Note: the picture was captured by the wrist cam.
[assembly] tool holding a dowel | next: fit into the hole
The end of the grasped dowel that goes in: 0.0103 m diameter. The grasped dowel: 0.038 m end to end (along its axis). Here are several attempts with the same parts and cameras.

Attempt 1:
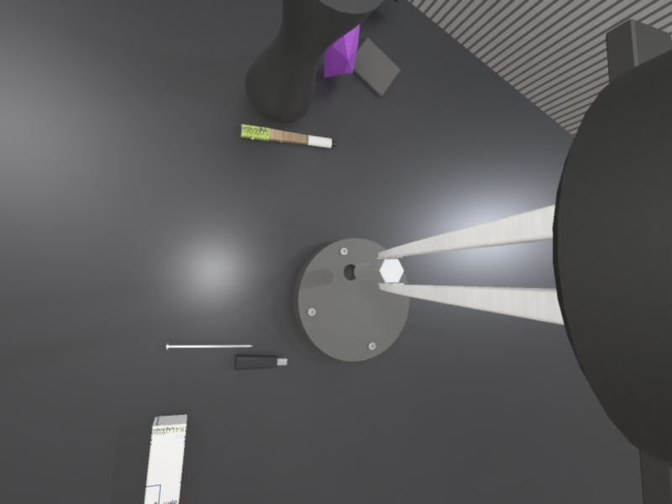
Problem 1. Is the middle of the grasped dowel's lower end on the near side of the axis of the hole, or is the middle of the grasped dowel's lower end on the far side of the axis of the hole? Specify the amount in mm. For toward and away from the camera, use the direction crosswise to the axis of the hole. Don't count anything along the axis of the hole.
0.0 mm

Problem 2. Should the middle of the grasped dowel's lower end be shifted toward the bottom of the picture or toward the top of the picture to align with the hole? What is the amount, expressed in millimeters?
0.0 mm

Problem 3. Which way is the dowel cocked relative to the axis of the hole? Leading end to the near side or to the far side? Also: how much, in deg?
0 degrees

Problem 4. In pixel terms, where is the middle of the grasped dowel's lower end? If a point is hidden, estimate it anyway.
(361, 271)

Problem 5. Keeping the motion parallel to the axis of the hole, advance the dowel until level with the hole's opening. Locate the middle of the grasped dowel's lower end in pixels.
(350, 272)

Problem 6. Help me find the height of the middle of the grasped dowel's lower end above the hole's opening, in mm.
16.1 mm

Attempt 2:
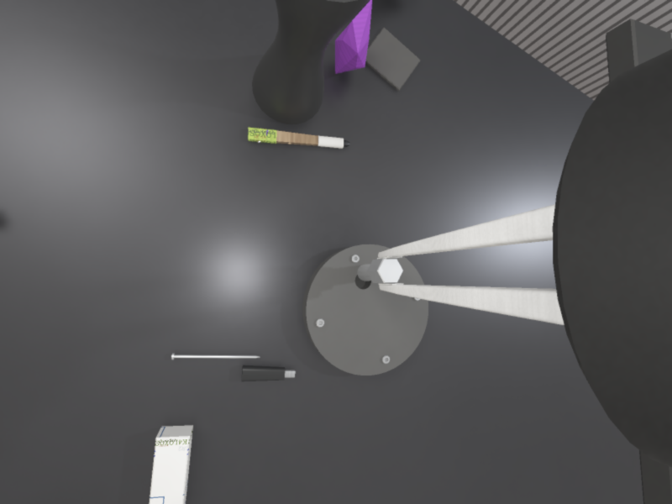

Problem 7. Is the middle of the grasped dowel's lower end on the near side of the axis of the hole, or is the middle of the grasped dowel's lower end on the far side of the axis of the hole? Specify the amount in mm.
far side, 0.9 mm

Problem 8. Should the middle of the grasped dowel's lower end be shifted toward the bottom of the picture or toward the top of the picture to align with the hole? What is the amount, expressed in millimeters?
down, 5.1 mm

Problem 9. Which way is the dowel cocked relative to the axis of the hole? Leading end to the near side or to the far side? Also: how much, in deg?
near side, 1 degree

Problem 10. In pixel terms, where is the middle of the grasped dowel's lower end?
(365, 272)

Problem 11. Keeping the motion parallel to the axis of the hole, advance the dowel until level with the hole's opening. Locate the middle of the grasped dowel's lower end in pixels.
(364, 272)

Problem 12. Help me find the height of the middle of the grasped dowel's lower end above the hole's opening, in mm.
0.3 mm

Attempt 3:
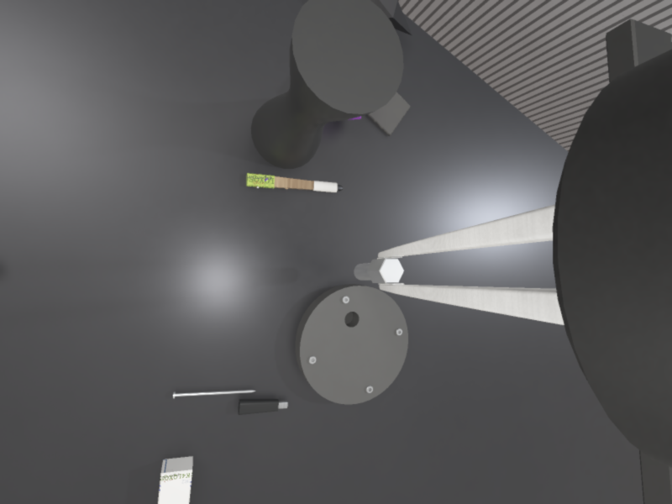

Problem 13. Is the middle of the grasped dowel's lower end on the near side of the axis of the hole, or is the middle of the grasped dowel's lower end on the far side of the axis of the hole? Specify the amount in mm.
near side, 13.8 mm

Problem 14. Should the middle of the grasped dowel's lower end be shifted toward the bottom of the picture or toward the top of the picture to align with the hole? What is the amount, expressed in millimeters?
down, 31.5 mm

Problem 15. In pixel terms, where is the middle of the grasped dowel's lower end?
(361, 271)

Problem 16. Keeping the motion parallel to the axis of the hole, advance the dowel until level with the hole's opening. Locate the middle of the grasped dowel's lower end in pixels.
(348, 269)

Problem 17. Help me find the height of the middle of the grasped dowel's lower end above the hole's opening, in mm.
20.3 mm

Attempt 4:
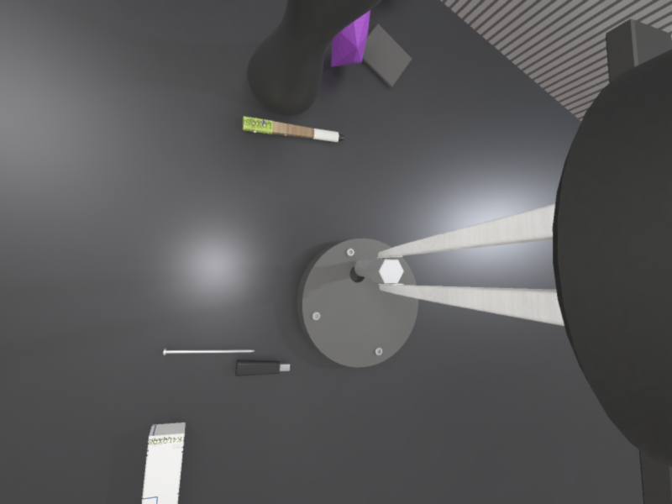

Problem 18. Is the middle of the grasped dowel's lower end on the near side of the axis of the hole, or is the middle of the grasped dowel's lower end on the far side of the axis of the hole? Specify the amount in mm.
far side, 1.1 mm

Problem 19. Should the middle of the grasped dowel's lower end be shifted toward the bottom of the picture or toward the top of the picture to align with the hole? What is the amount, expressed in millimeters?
down, 3.9 mm

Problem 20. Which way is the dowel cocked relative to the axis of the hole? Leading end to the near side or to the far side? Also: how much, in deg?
far side, 1 degree

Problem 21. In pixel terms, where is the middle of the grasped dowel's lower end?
(362, 268)

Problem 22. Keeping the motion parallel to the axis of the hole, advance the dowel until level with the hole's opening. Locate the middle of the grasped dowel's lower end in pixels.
(359, 268)

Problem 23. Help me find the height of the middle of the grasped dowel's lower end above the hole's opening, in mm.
4.0 mm

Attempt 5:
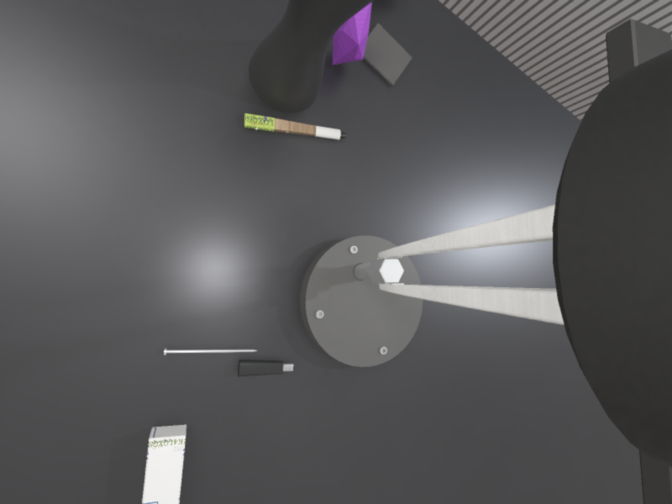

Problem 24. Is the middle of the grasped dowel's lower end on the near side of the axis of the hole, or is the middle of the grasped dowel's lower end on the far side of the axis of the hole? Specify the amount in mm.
0.0 mm

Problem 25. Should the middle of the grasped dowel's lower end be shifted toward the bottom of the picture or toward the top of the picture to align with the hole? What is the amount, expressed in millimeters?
0.0 mm

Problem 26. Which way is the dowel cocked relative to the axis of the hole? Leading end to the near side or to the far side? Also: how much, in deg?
0 degrees

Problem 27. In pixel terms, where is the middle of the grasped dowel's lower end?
(361, 271)

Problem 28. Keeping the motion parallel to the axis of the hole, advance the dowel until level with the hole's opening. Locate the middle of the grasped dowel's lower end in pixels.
(361, 271)

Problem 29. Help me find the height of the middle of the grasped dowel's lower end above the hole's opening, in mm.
0.2 mm

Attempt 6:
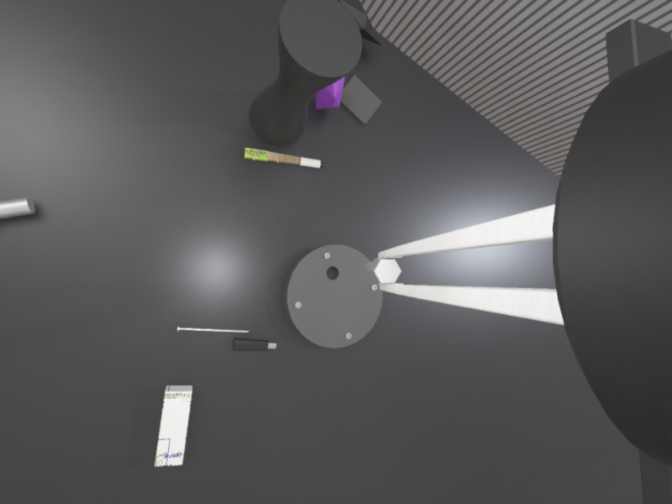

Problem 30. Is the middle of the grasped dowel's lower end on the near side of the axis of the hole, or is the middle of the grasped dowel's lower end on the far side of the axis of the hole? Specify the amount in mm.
far side, 1.8 mm

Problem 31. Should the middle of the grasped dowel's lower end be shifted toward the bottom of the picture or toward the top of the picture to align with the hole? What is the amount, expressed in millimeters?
down, 1.0 mm

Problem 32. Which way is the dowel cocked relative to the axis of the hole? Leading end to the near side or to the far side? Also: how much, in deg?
far side, 15 degrees

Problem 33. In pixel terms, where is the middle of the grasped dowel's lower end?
(371, 270)

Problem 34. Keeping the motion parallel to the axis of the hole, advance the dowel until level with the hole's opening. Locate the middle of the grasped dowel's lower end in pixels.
(334, 271)

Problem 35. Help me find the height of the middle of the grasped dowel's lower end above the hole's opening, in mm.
64.5 mm

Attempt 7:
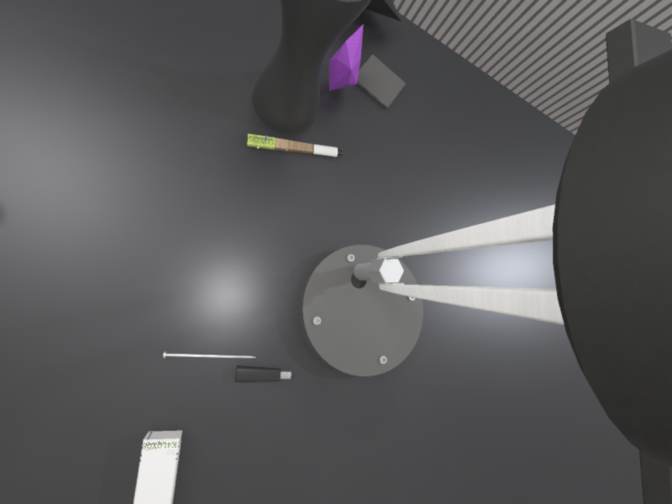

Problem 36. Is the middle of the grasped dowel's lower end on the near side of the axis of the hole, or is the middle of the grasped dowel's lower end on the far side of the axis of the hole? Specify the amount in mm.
far side, 1.4 mm

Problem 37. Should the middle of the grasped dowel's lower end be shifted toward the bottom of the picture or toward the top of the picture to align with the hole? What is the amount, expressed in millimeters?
down, 4.4 mm

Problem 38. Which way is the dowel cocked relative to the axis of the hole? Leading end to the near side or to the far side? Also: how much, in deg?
near side, 2 degrees

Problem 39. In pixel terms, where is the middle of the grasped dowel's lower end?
(361, 271)

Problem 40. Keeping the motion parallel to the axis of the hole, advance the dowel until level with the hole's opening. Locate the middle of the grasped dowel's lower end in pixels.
(358, 272)

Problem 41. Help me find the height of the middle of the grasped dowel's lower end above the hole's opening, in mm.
4.5 mm

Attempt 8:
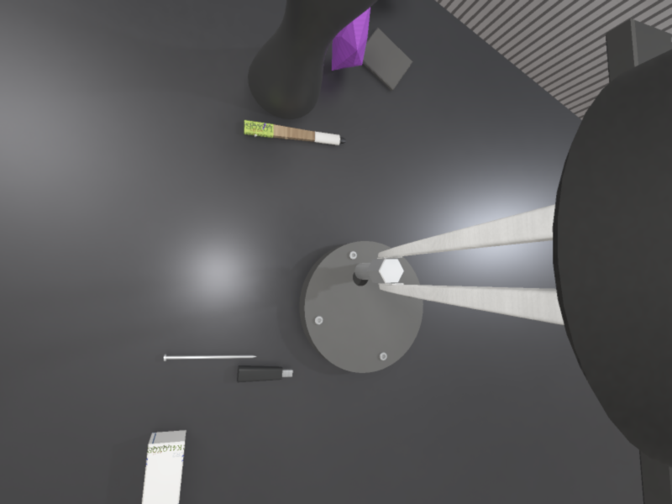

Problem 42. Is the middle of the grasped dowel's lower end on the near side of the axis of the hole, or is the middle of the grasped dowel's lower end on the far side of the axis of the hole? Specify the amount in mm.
far side, 1.0 mm

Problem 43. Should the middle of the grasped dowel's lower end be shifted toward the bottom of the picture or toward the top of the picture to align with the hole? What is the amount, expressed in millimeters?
down, 3.9 mm

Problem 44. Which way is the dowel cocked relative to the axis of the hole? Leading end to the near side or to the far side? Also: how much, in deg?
0 degrees

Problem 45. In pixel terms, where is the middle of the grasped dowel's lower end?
(362, 271)

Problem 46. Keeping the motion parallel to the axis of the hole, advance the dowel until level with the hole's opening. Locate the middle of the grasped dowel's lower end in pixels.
(362, 271)

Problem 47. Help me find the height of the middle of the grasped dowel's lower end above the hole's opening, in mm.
0.2 mm
